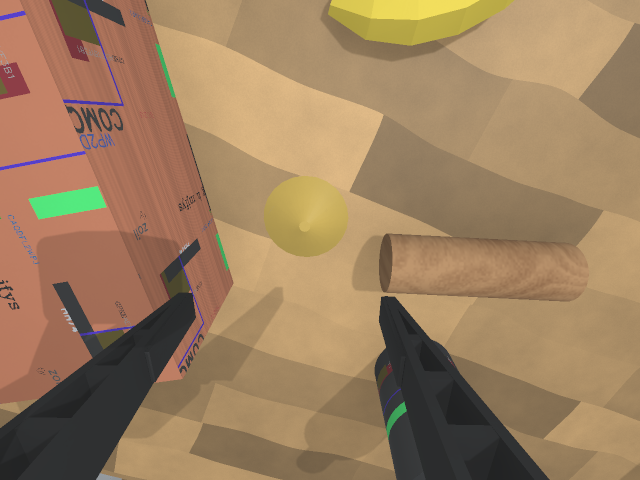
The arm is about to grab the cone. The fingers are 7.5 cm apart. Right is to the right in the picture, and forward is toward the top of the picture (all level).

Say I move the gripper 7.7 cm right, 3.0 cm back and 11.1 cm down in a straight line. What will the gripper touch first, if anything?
The rod
